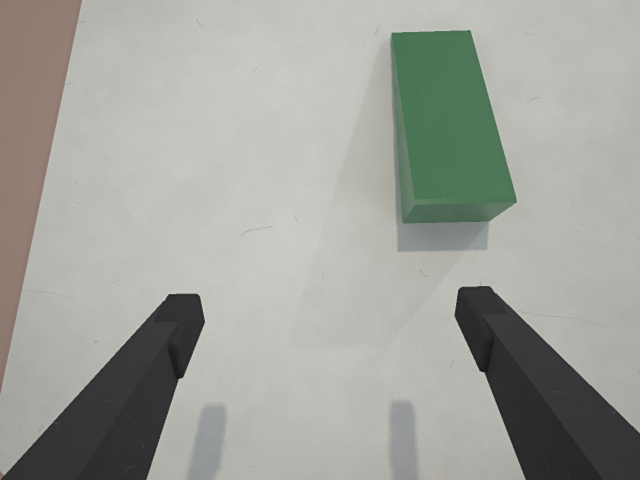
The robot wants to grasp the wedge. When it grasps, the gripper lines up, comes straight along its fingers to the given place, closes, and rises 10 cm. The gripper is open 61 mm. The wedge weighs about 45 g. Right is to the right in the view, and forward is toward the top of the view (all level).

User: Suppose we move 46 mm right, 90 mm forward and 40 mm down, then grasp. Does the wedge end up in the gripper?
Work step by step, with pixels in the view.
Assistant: Open fingertips: [367, 76] and [527, 70]
Their height above the table: 29 mm
Way in: clear.
Between the pads: nothing. They close 15 mm to the side of it.
Answer: No.

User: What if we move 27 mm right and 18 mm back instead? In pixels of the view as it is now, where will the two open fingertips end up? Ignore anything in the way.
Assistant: [313, 387] and [578, 381]

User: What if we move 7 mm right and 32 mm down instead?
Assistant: [254, 314] and [447, 309]

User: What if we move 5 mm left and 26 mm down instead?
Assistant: [213, 313] and [413, 308]

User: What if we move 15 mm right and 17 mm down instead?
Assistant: [274, 311] and [491, 306]
